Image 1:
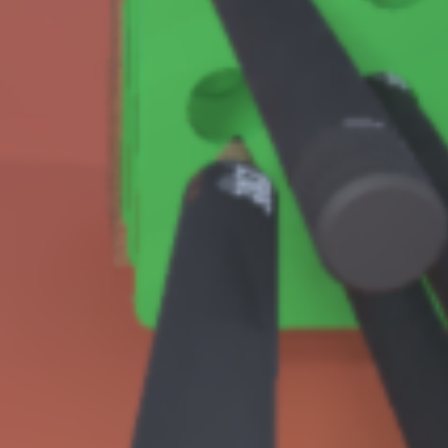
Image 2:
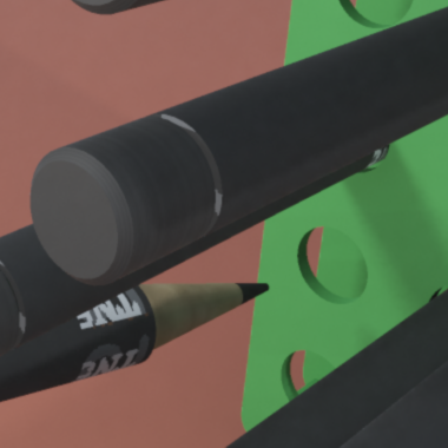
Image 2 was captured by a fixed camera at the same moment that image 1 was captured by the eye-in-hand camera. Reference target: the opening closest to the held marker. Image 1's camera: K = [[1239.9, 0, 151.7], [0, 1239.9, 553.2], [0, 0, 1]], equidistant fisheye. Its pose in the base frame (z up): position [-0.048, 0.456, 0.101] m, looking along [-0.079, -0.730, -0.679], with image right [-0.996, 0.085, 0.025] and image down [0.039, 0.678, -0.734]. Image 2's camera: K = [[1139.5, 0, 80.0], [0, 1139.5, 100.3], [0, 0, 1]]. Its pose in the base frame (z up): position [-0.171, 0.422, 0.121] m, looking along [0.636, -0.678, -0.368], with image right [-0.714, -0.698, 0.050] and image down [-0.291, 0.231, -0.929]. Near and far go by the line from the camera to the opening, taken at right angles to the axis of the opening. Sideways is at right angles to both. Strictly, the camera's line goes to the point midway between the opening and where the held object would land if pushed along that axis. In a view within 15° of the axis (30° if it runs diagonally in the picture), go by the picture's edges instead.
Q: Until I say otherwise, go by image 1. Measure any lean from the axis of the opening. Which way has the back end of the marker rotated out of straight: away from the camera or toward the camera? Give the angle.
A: Toward the camera, 9°
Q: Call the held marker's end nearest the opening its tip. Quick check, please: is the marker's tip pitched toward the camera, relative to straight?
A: No
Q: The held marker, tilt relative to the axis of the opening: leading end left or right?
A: Right
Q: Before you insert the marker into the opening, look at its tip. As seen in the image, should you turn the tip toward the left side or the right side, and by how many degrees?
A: The left side, 7 degrees
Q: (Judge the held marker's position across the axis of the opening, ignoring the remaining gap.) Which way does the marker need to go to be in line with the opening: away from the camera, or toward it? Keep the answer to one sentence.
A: It needs to go away from the camera.
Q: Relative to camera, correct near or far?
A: Far
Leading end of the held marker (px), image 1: (237, 138)
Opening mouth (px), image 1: (229, 107)
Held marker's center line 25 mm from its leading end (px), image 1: (232, 192)
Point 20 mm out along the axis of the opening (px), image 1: (247, 155)
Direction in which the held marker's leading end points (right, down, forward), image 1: [0.09, -0.60, 0.80]
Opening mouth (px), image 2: (331, 265)
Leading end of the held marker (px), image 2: (266, 287)
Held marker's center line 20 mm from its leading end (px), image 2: (177, 308)
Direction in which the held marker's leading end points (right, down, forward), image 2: [0.81, -0.08, 0.59]
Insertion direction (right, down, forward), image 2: [0.70, -0.23, 0.68]
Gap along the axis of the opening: 19 mm
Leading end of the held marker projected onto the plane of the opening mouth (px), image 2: (326, 252)
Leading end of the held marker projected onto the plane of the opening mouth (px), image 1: (222, 96)
